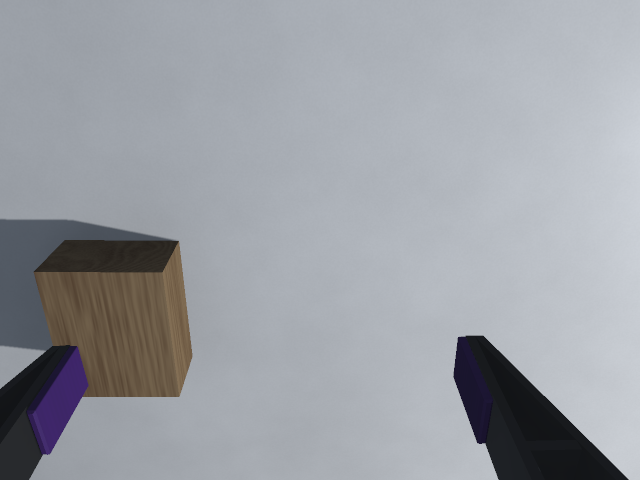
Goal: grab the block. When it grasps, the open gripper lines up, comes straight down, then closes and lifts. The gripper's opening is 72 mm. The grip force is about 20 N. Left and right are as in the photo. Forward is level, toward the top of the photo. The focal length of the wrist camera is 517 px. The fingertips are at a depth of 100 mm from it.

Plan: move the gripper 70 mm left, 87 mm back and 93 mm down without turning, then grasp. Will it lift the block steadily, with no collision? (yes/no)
yes

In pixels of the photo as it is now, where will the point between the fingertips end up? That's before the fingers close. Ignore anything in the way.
(130, 383)

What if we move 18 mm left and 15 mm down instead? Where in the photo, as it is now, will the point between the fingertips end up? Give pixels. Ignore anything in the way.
(193, 317)

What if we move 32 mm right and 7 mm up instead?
(442, 383)

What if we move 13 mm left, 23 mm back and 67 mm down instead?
(247, 283)
